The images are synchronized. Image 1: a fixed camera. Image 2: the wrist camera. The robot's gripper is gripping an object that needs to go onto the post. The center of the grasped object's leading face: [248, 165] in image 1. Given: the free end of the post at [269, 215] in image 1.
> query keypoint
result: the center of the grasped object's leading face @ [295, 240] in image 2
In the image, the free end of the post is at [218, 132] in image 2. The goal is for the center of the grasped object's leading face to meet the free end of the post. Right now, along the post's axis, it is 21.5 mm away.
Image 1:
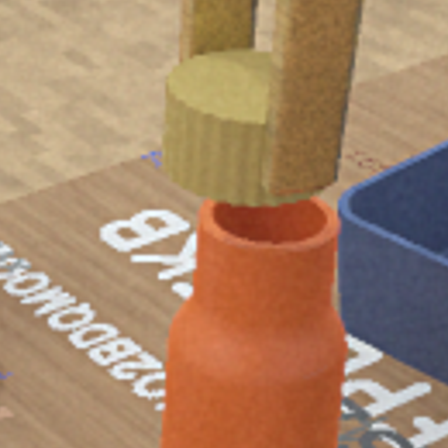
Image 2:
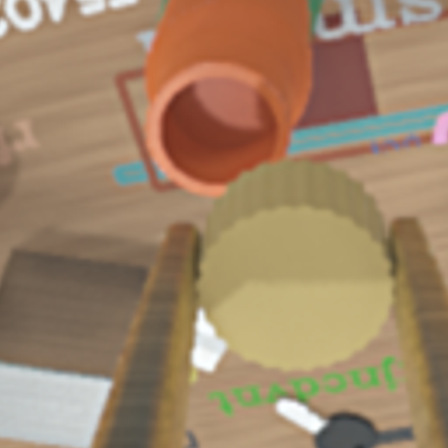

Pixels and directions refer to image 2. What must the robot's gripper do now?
Move the object 17 mm left and 12 mm to the near side. Then guide it straight on.
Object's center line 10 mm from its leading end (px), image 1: [252, 121]
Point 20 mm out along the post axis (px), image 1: [276, 132]
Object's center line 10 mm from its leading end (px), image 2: [295, 268]
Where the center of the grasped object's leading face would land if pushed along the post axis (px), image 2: [294, 188]
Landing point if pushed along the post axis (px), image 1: [241, 258]
